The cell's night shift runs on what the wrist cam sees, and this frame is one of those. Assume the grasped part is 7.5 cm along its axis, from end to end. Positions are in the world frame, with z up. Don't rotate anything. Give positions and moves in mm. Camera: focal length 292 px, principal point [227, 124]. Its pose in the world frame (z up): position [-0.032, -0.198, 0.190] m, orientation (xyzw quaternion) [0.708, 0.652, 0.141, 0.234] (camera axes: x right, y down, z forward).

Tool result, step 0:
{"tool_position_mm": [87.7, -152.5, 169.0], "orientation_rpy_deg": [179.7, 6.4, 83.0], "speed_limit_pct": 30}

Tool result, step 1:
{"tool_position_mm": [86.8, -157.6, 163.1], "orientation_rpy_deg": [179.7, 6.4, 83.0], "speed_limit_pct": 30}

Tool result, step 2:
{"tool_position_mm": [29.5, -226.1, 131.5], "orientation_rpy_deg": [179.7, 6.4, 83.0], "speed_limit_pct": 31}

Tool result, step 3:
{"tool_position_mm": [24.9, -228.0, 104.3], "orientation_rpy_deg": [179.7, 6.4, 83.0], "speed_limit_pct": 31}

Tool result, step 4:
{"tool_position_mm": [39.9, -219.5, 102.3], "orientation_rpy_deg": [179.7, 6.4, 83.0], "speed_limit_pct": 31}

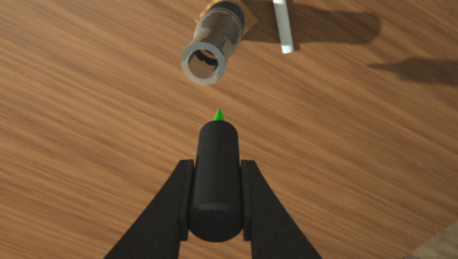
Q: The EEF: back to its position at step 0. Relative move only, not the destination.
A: [47.8, 67.0, 66.7]
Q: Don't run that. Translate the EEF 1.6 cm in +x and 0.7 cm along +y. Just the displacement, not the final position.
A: [16.0, 7.0, 0.0]
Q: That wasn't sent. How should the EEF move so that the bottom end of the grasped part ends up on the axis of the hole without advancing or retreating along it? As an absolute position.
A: [13.9, -224.5, 102.3]
